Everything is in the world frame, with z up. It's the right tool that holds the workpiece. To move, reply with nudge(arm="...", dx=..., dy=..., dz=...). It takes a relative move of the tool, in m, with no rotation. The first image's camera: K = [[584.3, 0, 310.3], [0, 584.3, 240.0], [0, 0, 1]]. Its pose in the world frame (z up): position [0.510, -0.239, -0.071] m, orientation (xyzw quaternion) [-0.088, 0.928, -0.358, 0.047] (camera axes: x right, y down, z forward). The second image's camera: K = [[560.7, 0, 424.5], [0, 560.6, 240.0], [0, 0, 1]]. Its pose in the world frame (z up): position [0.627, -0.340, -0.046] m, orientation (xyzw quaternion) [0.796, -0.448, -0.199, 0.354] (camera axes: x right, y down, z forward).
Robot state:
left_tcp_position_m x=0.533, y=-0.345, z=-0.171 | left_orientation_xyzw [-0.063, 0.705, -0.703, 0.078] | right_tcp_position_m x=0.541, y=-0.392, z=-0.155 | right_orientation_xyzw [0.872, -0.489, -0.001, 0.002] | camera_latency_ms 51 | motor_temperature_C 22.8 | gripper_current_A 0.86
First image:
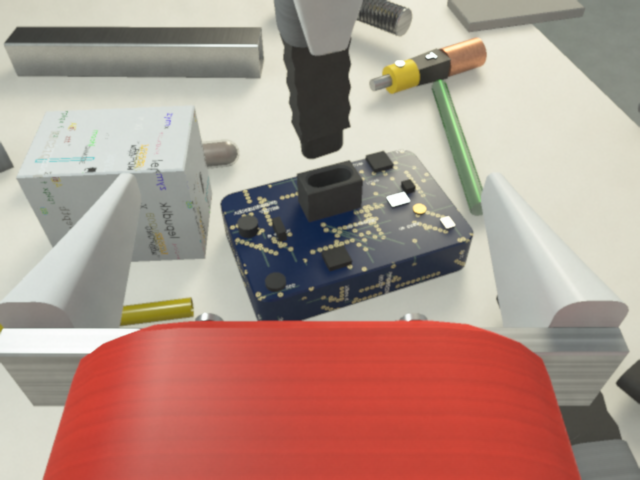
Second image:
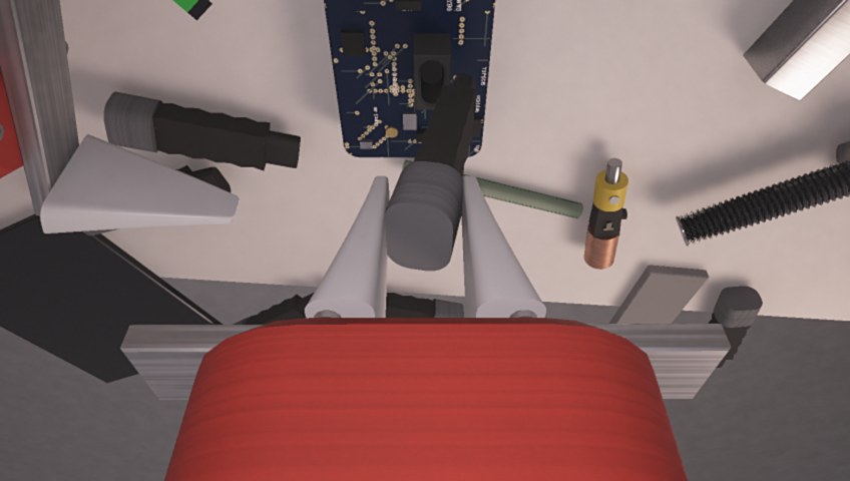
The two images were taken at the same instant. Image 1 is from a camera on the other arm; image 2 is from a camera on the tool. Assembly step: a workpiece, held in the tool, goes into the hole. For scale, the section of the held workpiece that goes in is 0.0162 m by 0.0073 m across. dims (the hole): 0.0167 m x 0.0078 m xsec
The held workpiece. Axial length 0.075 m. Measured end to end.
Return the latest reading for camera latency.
51 ms

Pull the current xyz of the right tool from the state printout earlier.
x=0.541, y=-0.392, z=-0.155

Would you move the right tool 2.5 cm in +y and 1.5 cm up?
nudge(arm="right", dx=0.000, dy=0.025, dz=0.015)
